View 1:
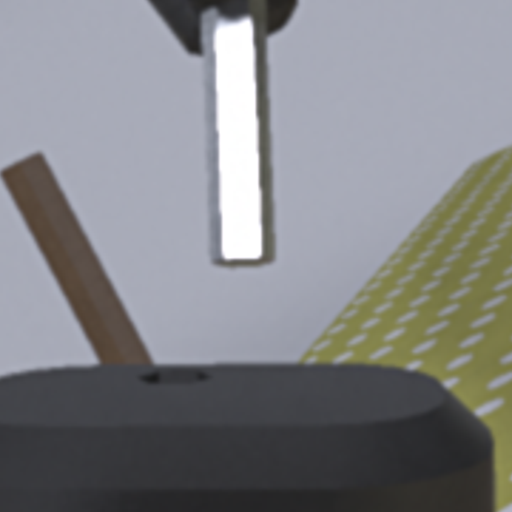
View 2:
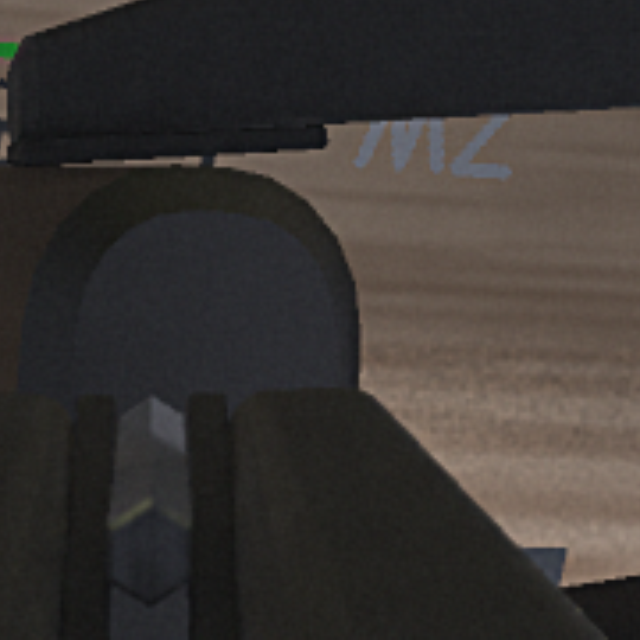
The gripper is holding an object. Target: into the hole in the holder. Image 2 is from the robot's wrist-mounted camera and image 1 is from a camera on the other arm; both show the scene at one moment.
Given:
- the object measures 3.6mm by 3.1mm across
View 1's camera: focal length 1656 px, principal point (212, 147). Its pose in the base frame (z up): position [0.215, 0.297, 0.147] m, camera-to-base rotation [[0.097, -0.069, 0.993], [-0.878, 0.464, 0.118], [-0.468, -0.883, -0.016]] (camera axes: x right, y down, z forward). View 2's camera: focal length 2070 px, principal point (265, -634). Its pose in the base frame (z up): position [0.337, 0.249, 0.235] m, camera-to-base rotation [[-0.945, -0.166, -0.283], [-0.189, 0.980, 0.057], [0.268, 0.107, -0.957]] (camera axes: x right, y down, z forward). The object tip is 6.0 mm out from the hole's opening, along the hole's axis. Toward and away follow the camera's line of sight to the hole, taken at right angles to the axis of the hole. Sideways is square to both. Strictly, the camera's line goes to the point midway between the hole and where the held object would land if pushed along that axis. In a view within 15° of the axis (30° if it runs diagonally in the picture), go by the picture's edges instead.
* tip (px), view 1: (243, 264)
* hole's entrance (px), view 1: (174, 377)
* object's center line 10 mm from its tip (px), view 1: (236, 86)
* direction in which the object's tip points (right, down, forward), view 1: [0.03, 0.98, -0.21]
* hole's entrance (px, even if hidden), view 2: (132, 503)
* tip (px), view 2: (151, 435)
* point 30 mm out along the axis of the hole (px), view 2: (333, 611)
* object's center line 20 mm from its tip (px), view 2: (150, 503)
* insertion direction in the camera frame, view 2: [-0.32, 0.34, 0.88]
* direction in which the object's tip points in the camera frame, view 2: [-0.05, 0.34, 0.94]
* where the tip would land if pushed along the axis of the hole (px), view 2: (120, 422)
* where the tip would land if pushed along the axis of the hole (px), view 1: (246, 373)
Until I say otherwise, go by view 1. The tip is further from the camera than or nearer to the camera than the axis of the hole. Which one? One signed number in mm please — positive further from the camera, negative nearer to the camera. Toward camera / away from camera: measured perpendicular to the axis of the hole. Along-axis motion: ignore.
0.6
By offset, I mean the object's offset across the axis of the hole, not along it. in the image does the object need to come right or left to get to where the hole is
left
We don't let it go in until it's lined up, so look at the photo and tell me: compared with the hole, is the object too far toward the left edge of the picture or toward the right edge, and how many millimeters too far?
Toward the right edge, 3.9 mm
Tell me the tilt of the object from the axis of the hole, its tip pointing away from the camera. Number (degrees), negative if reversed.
-16
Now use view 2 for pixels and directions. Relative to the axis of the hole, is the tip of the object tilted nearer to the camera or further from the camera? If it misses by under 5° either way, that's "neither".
further
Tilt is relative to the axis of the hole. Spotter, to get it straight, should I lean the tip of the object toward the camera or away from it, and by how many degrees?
Toward the camera, 14°
